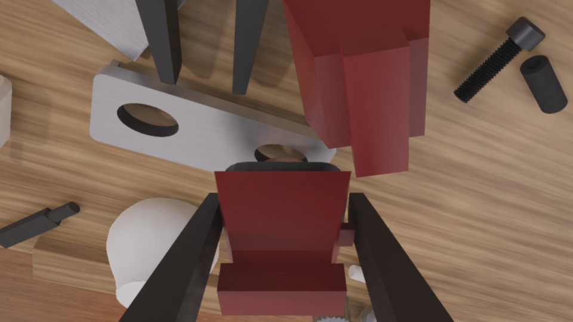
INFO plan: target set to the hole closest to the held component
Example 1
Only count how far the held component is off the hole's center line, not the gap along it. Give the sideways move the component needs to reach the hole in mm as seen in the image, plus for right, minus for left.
-1.0 mm
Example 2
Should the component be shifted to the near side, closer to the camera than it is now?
Yes
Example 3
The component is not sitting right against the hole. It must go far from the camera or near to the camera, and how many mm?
Near to the camera, by 1.6 mm.
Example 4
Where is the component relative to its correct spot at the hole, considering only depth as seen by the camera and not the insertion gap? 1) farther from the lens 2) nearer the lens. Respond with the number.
1
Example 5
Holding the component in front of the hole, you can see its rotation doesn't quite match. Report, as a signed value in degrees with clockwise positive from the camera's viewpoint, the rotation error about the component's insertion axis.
-21 degrees
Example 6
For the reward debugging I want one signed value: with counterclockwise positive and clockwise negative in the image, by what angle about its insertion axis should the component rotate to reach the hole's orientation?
-21°
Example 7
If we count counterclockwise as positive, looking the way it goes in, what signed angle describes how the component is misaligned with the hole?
21°
